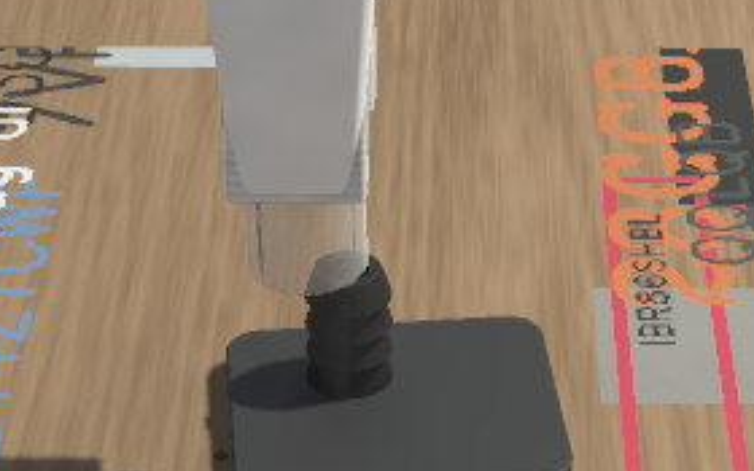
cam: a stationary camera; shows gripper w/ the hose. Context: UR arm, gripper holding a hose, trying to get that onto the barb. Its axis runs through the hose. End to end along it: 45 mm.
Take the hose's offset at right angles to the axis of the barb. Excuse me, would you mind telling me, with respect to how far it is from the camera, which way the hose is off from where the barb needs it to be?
Too near the camera
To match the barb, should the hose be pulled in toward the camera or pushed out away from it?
Pushed out
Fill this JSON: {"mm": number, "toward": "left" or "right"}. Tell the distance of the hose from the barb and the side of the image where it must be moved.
{"mm": 6, "toward": "right"}
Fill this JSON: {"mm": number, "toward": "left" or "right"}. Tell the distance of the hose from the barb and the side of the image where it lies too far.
{"mm": 6, "toward": "left"}
